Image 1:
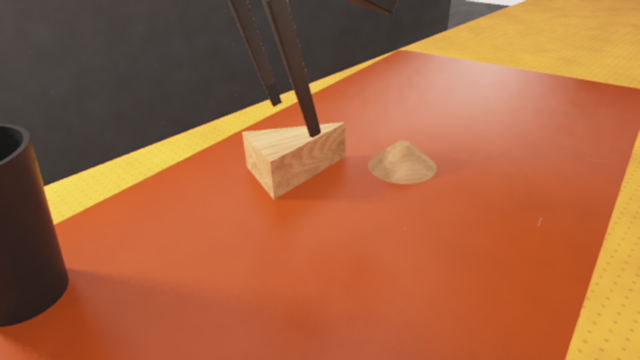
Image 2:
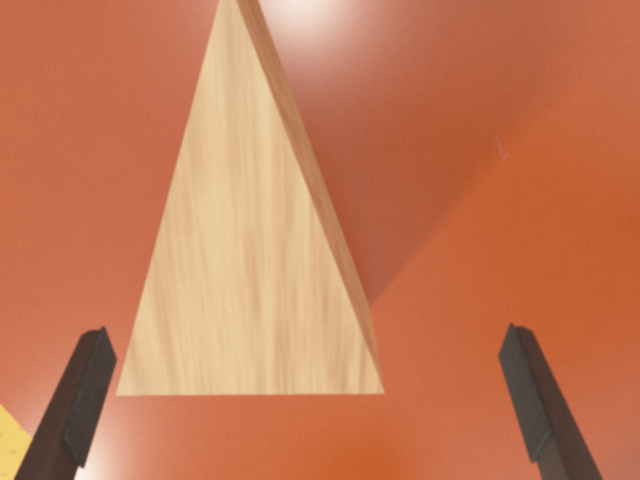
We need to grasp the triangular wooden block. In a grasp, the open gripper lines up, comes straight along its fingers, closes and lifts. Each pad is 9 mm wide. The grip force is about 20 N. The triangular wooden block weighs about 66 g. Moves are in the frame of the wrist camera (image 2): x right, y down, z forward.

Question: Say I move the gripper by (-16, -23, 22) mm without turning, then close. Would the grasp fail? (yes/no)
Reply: no

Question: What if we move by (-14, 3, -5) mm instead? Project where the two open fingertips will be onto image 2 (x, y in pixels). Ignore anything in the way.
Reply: (17, 366) and (429, 362)

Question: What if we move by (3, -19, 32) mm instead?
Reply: (174, 237) and (471, 236)
